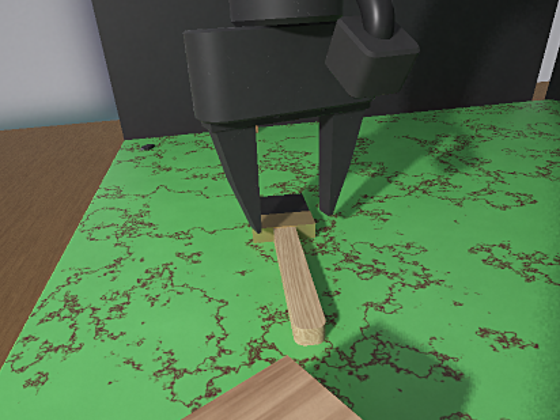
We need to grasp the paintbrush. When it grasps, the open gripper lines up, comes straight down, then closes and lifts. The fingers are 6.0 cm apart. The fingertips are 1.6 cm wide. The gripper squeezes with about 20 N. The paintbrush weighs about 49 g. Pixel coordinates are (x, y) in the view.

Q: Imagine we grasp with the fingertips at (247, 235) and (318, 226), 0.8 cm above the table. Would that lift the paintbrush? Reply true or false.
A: true
